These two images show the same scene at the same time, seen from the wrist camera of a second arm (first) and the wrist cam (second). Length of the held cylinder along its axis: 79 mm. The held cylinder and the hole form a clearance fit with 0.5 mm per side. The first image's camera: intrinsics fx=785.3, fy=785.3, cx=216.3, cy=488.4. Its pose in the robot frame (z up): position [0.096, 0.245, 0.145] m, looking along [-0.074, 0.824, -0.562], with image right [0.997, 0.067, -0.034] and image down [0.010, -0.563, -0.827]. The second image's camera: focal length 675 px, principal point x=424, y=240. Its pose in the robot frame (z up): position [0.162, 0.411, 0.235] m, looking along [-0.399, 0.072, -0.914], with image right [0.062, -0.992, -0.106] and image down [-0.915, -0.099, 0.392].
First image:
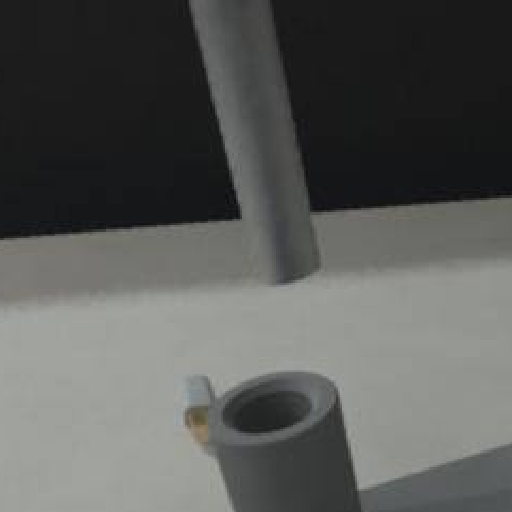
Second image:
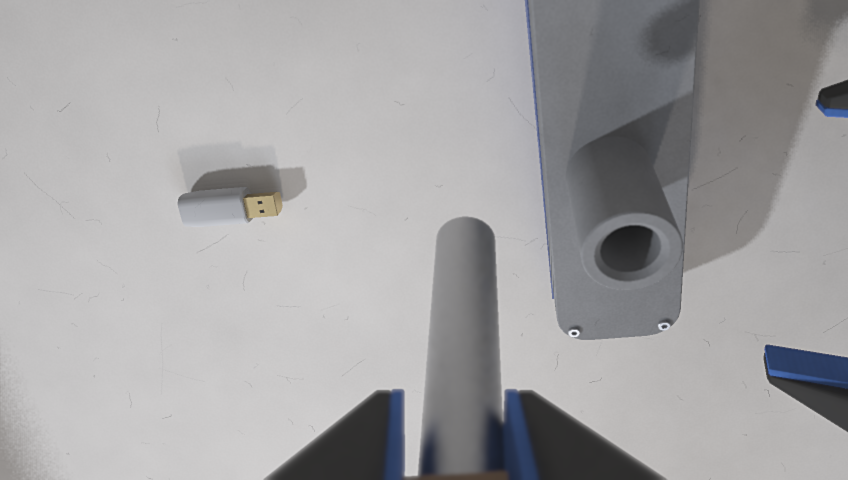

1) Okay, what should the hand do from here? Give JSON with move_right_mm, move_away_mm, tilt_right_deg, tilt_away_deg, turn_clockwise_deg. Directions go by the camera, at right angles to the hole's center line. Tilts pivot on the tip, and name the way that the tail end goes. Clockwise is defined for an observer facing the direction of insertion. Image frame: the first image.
{"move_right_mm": -9.6, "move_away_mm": -41.0, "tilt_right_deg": 0, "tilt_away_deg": 0, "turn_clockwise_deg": 0}

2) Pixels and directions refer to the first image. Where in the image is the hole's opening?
x=270, y=405

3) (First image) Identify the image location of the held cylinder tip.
x=288, y=270

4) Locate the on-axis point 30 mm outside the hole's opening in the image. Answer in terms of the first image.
x=229, y=247

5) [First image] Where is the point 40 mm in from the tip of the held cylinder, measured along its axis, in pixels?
x=244, y=70

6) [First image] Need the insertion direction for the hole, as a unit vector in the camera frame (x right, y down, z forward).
[0.26, 0.78, 0.57]

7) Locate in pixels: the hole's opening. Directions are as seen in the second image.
x=631, y=253

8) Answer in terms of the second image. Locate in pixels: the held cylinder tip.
x=465, y=240

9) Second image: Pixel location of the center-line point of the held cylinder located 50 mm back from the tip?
x=462, y=407

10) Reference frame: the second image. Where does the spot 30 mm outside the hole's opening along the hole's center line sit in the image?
x=656, y=338

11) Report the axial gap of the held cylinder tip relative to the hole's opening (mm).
7.7 mm

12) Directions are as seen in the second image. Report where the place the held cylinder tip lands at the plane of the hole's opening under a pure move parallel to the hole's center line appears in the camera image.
x=466, y=222

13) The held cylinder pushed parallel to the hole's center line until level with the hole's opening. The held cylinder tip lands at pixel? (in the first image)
x=296, y=303
